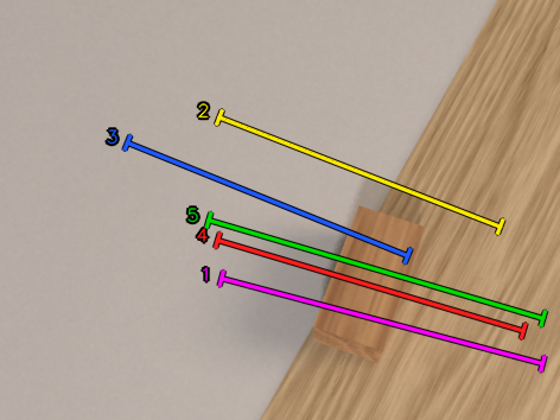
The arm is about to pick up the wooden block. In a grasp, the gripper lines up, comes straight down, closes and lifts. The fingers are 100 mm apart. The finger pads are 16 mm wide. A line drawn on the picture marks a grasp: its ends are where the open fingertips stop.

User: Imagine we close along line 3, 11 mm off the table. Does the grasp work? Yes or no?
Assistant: No
